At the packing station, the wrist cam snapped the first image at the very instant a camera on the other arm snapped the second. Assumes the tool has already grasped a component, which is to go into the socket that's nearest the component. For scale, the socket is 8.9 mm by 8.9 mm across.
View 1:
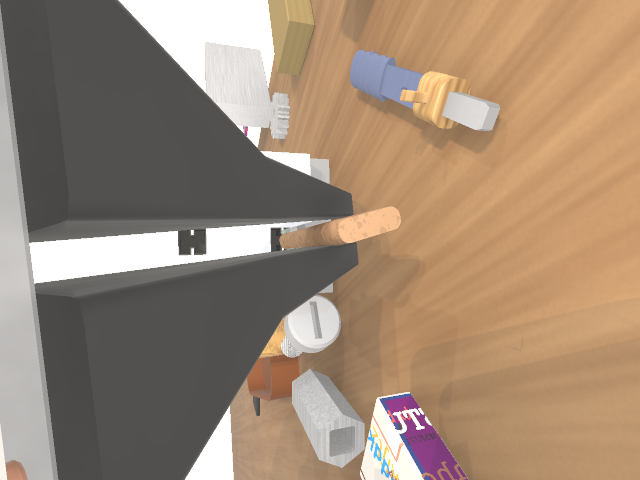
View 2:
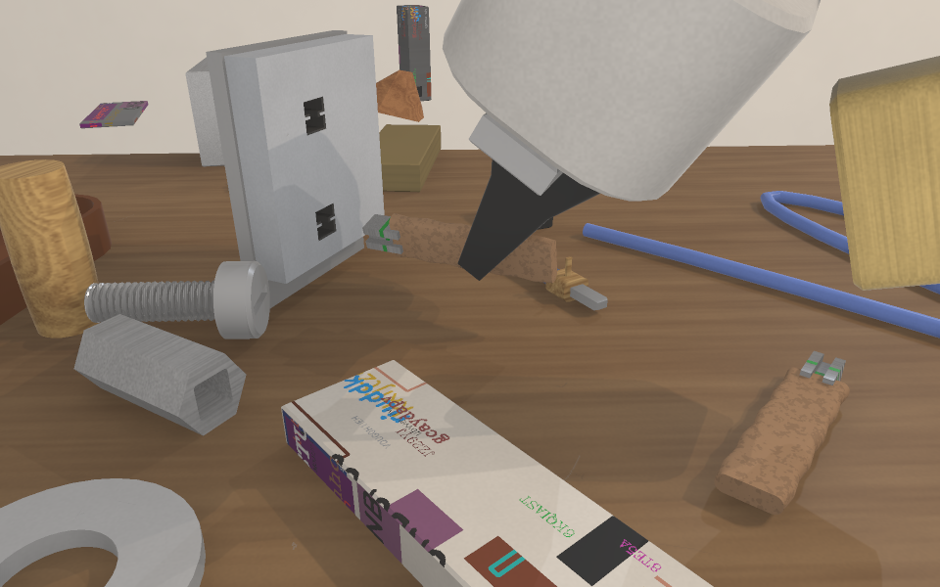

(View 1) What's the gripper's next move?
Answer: Twist the component 14° clockwise, as seen from its tail end. Then slide it straight in.
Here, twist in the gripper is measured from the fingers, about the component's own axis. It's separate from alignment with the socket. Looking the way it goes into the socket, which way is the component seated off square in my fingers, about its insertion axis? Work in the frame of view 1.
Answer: Counterclockwise
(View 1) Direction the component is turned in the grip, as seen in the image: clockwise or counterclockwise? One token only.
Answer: counterclockwise
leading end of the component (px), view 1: [294, 238]
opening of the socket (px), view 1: [282, 239]
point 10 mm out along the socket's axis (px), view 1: [288, 238]
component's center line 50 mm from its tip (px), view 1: [349, 228]
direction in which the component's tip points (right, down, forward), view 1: [-0.31, 0.04, 0.95]
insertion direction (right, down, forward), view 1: [-0.31, 0.03, 0.95]
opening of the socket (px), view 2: [326, 221]
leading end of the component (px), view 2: [370, 231]
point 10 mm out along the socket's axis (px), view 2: [352, 226]
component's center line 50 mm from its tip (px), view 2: [519, 256]
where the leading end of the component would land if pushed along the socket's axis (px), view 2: [326, 223]
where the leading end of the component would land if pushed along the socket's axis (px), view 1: [284, 239]
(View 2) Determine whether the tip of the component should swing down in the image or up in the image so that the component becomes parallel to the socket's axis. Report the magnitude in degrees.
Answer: 0°
